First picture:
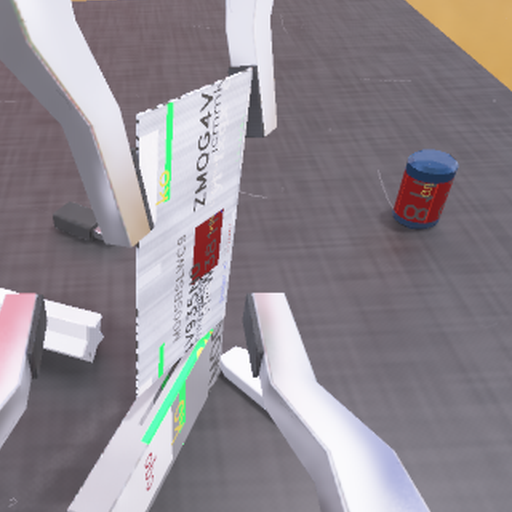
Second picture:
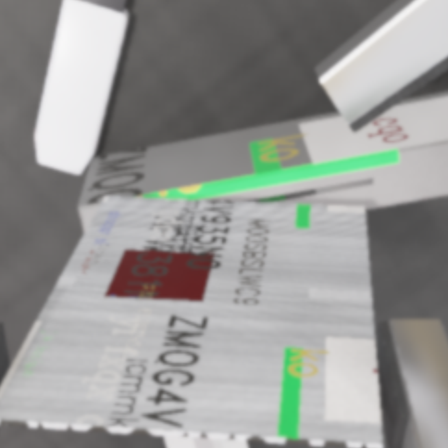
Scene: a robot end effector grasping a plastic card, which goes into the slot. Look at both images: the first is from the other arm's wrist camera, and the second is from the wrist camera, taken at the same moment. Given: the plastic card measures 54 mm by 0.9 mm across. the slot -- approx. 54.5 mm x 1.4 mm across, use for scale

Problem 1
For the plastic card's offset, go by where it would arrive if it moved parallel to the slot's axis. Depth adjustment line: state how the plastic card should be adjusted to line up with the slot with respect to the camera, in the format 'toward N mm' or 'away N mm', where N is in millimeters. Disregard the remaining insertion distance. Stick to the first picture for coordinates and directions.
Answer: toward 1.2 mm

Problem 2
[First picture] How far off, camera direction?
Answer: 1.2 mm too far from the camera.

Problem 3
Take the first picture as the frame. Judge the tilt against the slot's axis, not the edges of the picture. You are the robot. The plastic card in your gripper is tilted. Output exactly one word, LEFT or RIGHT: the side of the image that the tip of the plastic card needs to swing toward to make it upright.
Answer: RIGHT

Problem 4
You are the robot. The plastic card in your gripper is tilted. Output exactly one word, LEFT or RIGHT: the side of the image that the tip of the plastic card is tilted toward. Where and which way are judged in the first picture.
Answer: LEFT

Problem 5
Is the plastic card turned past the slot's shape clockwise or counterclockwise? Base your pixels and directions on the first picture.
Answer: clockwise

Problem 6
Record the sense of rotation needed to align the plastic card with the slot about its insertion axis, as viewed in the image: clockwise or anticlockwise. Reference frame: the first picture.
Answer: anticlockwise

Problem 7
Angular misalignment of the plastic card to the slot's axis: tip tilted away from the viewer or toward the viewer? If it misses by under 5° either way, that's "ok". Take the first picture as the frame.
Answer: Toward

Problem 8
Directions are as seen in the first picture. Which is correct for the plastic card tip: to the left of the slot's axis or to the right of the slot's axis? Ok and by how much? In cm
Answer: 0.35 cm right

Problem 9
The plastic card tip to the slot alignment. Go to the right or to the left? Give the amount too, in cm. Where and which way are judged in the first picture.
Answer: 0.35 cm left
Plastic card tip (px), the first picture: [183, 353]
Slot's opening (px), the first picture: [173, 367]
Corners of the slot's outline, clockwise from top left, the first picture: [199, 320], [203, 321], [143, 423], [139, 422]
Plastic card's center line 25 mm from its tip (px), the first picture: [187, 292]
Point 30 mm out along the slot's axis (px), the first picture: [172, 302]
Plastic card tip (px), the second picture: [233, 203]
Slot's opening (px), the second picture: [245, 204]
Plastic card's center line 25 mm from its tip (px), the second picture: [221, 251]
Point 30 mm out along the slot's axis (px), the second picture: [253, 258]
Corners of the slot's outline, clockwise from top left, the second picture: [124, 222], [368, 178], [369, 185], [126, 228]
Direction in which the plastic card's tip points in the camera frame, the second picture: [0.11, -0.54, 0.83]
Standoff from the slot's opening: 0.58 cm
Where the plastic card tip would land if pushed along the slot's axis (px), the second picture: [232, 193]
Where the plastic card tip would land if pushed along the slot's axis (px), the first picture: [183, 365]

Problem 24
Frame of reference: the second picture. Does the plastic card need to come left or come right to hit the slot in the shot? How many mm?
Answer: Right, 2.6 mm
